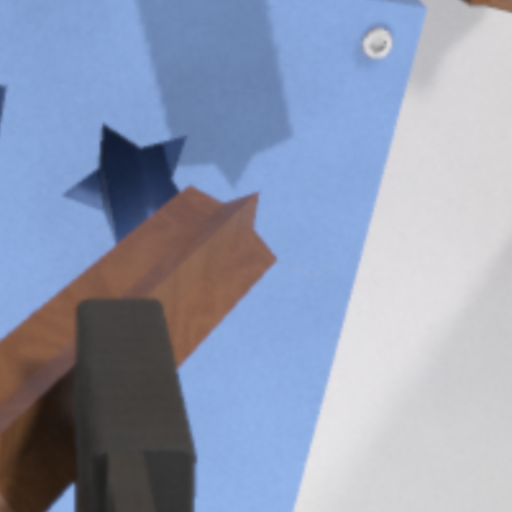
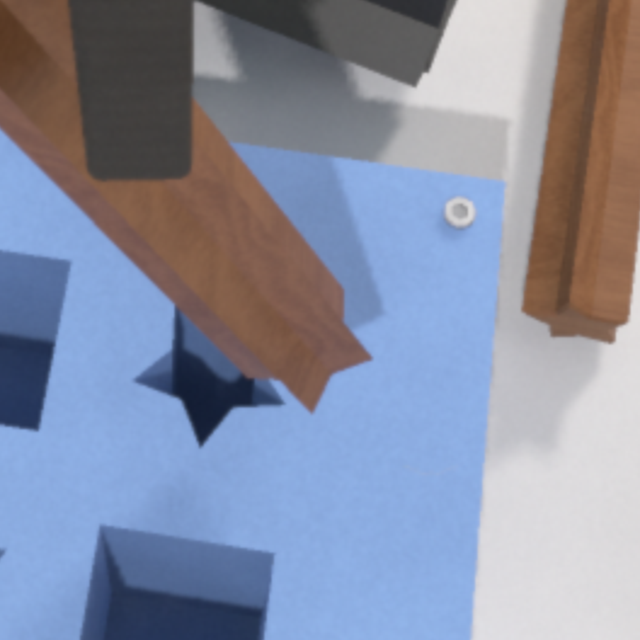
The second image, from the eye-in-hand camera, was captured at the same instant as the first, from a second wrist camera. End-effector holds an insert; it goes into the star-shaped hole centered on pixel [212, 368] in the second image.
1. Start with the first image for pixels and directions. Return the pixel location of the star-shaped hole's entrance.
(132, 185)
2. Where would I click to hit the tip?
(223, 234)
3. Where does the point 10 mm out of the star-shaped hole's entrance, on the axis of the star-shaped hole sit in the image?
(138, 208)
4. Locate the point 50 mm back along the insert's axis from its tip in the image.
(104, 348)
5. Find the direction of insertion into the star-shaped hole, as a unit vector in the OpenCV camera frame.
[0.02, -0.43, 0.90]
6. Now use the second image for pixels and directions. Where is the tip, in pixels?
(310, 349)
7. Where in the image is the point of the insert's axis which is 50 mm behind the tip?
(142, 160)
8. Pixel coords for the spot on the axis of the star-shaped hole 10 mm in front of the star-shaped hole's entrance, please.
(213, 342)
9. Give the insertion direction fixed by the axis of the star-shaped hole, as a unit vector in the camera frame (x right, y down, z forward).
[0.02, 0.48, 0.88]
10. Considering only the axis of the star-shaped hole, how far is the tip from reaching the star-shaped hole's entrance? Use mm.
14.0 mm
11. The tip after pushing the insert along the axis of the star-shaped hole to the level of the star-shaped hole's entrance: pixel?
(303, 385)
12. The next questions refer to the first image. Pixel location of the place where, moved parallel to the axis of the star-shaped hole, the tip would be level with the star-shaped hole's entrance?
(211, 200)
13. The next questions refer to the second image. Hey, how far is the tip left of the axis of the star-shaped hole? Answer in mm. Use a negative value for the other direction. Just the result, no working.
-11.1
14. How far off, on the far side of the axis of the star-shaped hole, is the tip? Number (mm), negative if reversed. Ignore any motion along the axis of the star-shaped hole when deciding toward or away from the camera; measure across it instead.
-0.5
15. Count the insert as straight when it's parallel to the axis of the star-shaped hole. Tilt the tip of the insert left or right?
Left
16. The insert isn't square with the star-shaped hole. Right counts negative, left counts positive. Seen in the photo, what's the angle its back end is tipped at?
22°
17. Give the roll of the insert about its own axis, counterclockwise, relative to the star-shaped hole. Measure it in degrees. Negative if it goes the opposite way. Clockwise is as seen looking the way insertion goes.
10
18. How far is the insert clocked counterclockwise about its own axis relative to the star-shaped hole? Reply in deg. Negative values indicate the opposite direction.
10
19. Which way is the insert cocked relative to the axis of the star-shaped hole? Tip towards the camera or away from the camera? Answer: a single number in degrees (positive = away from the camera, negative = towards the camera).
-1
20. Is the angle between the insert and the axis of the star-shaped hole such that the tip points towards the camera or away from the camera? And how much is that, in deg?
Towards, 1°
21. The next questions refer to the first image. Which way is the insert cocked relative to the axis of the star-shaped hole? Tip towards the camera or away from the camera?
Away
